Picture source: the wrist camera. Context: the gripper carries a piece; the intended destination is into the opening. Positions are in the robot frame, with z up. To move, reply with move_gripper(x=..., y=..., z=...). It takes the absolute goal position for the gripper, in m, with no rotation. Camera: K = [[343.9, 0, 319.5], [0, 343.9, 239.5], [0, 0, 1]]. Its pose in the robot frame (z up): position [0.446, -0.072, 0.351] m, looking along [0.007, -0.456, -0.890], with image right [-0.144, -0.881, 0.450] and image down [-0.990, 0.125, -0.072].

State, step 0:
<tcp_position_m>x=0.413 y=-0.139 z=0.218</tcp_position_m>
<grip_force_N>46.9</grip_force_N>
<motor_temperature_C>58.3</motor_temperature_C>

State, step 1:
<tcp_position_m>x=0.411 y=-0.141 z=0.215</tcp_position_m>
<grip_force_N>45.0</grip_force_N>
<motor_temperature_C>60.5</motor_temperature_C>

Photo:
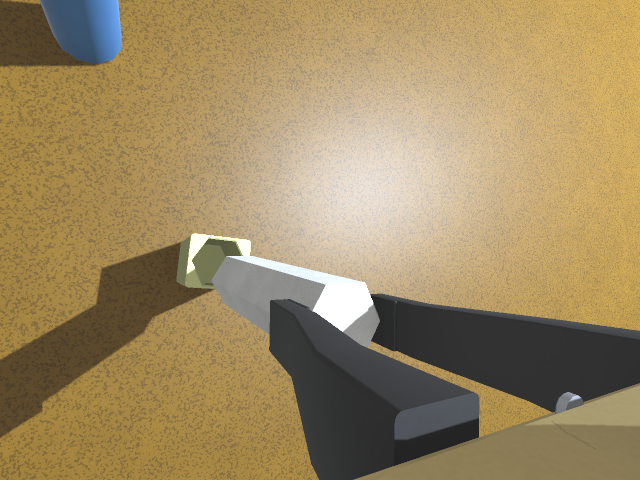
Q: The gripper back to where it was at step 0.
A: move_gripper(x=0.413, y=-0.139, z=0.218)
